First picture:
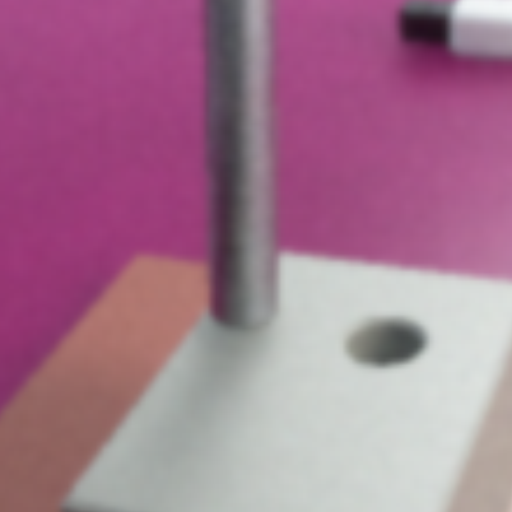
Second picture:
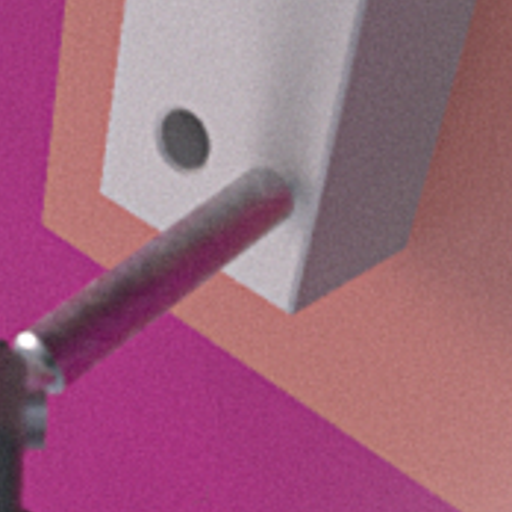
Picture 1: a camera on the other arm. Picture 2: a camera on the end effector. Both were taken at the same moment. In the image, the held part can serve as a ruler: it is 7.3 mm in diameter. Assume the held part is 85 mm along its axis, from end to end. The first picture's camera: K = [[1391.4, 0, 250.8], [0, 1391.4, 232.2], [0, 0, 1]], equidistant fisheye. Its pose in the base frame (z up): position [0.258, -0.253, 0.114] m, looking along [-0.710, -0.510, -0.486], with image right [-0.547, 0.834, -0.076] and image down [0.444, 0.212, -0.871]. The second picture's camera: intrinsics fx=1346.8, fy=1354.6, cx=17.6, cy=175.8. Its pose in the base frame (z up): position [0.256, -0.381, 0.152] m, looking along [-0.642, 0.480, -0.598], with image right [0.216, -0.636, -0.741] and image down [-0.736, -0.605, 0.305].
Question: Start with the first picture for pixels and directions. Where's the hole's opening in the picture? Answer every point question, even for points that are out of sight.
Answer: (383, 340)

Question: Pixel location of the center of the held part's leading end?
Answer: (243, 318)

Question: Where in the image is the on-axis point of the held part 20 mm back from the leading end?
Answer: (241, 132)

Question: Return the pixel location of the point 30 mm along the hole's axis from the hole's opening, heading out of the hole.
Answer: (373, 66)

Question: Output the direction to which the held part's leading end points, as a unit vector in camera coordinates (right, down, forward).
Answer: [0.01, 0.95, 0.31]

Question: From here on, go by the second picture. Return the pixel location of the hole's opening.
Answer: (181, 140)

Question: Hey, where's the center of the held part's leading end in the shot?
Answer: (273, 190)

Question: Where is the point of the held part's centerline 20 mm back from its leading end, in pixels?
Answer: (155, 277)

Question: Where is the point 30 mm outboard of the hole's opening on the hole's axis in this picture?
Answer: (1, 219)

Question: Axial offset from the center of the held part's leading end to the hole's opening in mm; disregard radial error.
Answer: 0.7 mm

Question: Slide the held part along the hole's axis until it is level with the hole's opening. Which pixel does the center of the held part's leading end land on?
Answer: (276, 188)

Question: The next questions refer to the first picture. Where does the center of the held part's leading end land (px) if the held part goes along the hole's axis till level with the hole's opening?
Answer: (244, 324)

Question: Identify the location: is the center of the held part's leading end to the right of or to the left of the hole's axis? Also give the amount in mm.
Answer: 14.2 mm left

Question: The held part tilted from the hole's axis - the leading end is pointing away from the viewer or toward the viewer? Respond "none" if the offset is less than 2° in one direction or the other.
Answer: Toward

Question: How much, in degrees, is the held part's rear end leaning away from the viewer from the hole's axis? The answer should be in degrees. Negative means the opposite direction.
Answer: 11

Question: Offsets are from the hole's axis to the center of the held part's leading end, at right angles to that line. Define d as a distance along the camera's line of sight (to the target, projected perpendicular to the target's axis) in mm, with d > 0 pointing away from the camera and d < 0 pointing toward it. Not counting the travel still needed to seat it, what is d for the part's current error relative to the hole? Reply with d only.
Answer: 4.6

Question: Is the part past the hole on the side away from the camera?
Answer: Yes

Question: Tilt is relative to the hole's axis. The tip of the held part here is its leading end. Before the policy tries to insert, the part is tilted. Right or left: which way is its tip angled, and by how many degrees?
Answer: Left, 4 degrees

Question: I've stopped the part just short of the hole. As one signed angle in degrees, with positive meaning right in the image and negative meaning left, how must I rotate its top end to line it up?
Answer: -4°
